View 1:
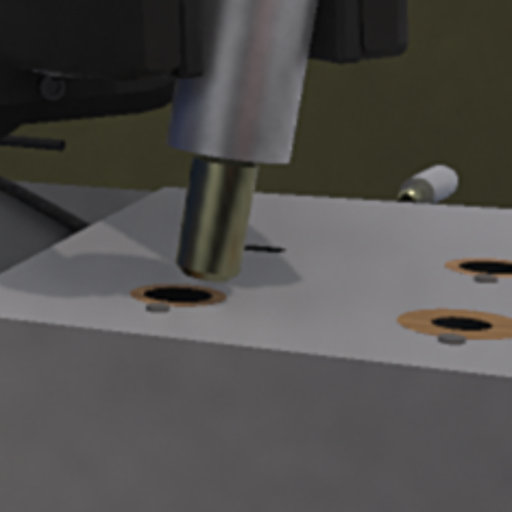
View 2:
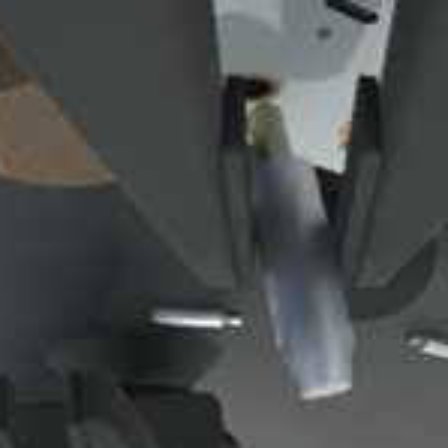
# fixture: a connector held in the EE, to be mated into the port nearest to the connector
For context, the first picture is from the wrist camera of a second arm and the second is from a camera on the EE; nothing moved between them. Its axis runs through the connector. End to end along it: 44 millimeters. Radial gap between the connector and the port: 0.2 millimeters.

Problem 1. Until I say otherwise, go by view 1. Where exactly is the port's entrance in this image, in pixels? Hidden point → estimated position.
x=177, y=295

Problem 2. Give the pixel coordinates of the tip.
x=205, y=276

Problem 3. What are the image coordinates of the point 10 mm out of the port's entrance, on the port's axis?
x=179, y=184

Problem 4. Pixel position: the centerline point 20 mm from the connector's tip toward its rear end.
x=244, y=47

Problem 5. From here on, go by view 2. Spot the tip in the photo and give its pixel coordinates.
x=263, y=110

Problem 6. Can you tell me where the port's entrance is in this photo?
x=252, y=88

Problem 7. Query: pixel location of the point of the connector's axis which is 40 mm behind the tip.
x=320, y=363

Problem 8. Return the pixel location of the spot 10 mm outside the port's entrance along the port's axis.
x=255, y=146

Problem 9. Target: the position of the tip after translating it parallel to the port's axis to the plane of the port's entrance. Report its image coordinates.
x=262, y=98

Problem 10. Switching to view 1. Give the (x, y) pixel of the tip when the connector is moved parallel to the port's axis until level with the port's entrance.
x=205, y=301

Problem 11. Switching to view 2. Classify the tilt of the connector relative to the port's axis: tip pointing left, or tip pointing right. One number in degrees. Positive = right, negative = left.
-8

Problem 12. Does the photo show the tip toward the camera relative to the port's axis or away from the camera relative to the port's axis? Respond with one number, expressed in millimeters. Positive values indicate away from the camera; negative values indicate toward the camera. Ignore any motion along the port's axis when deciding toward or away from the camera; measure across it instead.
2.7

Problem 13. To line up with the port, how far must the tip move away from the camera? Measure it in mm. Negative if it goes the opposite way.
-2.7

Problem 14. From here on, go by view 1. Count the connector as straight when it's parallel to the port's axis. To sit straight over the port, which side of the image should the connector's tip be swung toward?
Right

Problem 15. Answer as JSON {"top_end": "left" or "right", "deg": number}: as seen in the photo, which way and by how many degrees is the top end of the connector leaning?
{"top_end": "right", "deg": 8}
